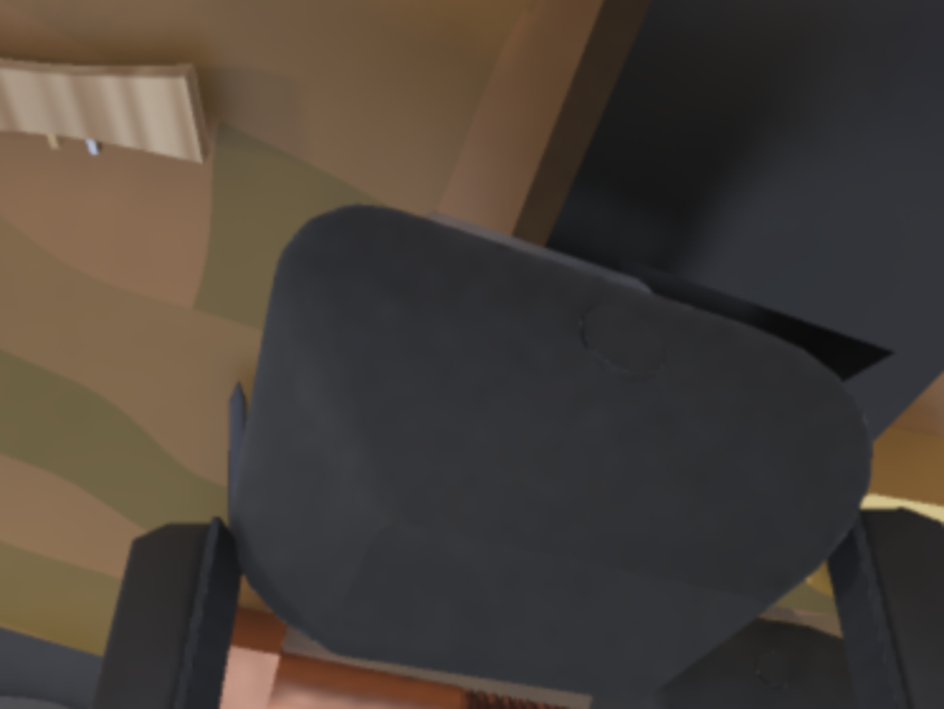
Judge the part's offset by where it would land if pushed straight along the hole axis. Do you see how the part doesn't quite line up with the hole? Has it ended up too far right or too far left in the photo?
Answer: It's ended up too far left.
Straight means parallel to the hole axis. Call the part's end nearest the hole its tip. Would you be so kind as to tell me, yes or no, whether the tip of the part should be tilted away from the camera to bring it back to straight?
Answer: Yes
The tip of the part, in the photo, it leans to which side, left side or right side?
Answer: left
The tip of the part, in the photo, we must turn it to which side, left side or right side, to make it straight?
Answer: right
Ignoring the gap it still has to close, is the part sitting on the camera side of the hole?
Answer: Yes
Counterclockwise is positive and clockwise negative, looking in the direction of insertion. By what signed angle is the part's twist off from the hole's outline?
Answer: -2°
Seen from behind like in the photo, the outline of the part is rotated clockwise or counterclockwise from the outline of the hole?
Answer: clockwise
